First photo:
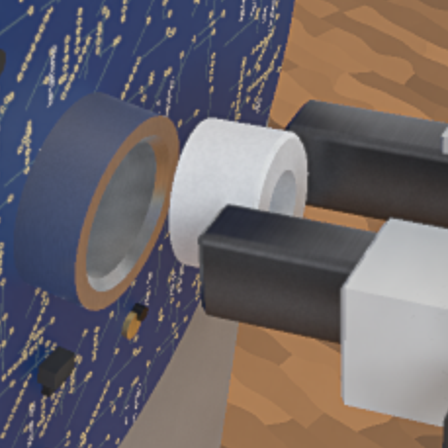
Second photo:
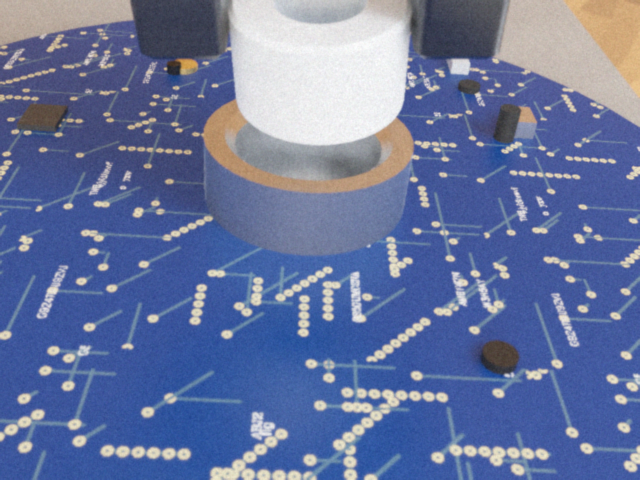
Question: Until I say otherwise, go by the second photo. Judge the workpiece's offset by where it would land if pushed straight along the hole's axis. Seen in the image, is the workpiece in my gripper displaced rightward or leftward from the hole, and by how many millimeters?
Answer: Rightward, 1.4 mm
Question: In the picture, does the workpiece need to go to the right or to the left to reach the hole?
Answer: It needs to go to the left.
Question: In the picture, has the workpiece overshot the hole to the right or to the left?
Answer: It has overshot to the right.
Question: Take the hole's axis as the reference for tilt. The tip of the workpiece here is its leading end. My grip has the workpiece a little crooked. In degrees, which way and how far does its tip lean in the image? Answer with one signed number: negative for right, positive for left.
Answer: -4°
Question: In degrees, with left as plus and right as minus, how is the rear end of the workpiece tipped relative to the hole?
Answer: +4°
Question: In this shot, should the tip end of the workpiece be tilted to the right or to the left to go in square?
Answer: It should be tilted to the left.
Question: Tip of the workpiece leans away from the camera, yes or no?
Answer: Yes
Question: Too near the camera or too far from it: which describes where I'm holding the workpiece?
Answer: Too near the camera.
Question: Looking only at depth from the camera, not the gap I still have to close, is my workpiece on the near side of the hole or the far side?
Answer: It's on the near side.
